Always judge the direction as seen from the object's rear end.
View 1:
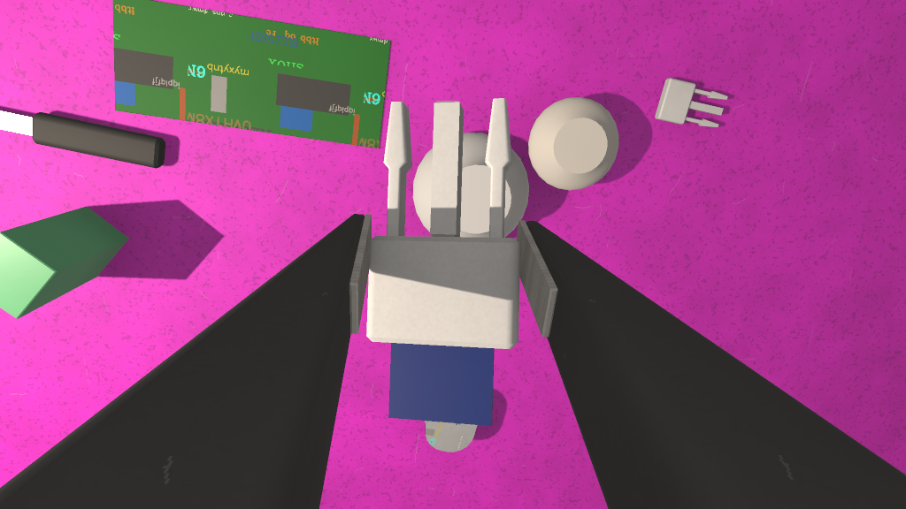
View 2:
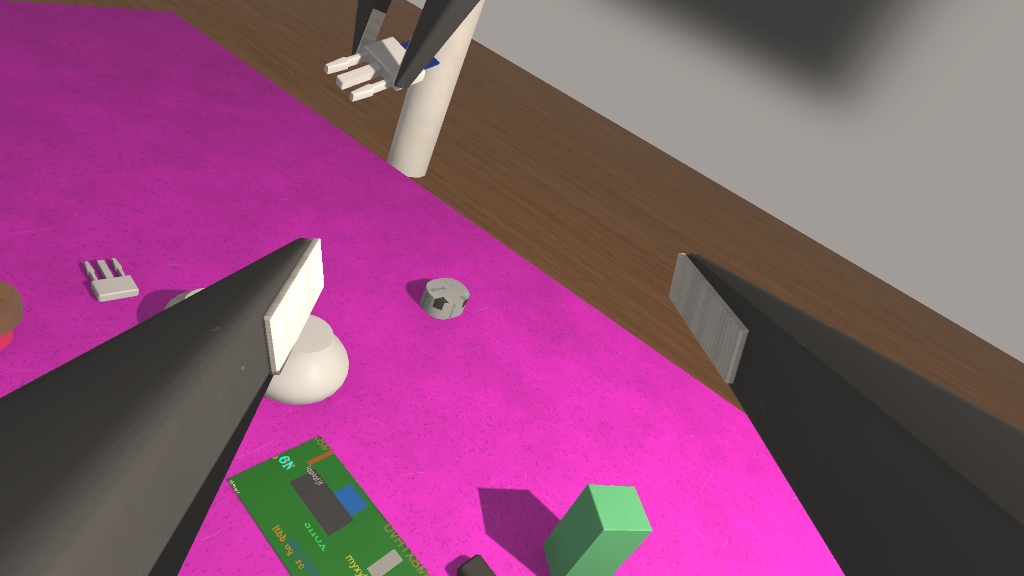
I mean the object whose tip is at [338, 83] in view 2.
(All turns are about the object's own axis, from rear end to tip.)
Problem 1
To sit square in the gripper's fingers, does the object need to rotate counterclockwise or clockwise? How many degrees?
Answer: Clockwise, 15.4 degrees
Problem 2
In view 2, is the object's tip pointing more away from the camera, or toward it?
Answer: Toward
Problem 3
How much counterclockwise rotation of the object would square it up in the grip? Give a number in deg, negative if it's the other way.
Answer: -15.4
